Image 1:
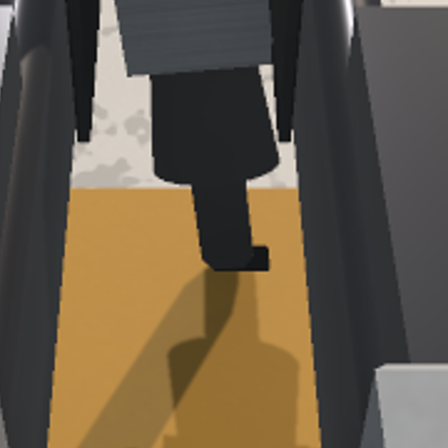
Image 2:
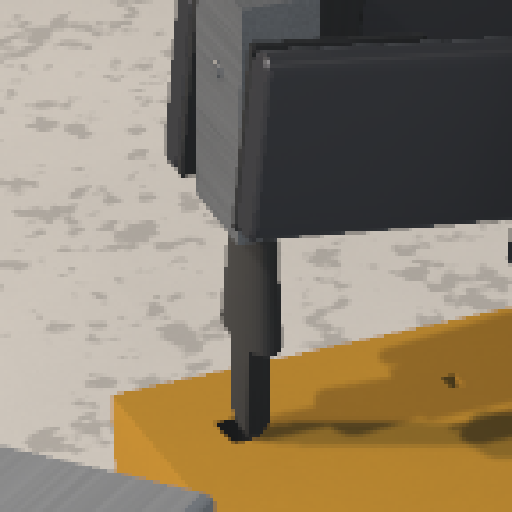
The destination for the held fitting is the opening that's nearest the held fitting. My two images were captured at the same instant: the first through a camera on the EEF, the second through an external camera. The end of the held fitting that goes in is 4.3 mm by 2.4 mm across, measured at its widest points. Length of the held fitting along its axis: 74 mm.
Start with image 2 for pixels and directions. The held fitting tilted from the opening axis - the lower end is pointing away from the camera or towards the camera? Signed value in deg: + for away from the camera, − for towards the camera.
6
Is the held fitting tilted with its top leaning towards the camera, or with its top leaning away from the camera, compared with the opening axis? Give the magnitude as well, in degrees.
towards, 6°
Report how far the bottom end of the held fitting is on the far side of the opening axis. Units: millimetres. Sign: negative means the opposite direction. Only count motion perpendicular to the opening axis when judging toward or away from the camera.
-1
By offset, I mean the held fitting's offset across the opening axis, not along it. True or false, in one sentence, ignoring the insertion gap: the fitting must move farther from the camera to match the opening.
True, it must move farther from the camera.
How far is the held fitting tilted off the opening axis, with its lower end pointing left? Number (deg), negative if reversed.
2
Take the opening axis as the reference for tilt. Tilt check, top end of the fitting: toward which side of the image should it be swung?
Left
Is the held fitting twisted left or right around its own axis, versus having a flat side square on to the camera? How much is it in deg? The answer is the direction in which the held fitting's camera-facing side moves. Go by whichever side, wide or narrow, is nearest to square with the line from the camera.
Can't tell exactly from this view: somewhere between 4° right and 42° right. I'd look again from closer, or from another side.
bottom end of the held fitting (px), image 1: (228, 261)
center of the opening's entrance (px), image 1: (240, 258)
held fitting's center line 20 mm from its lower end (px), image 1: (205, 79)
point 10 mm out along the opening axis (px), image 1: (243, 172)
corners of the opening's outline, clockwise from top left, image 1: (211, 245), (268, 245), (270, 271), (212, 271)
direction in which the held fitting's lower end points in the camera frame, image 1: [0.11, 0.83, 0.55]
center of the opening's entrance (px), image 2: (237, 430)
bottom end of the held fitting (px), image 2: (249, 428)
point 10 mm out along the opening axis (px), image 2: (234, 336)
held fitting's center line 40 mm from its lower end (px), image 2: (256, 56)
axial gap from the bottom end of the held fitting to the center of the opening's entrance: 1 mm
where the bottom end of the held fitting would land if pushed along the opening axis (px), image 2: (249, 432)
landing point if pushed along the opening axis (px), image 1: (228, 265)
